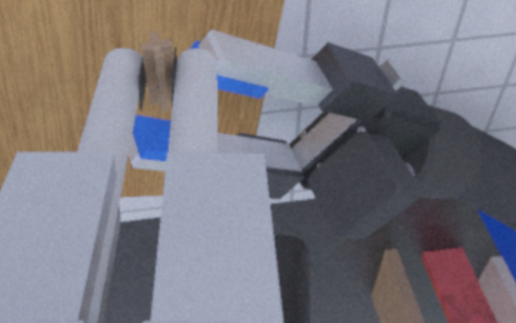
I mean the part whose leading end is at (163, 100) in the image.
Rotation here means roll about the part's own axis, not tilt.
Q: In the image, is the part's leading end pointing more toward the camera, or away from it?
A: Away

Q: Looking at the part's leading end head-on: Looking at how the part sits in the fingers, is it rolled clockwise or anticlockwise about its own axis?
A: Clockwise

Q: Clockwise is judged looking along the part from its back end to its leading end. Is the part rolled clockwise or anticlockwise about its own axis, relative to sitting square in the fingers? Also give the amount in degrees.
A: Anticlockwise, 13°
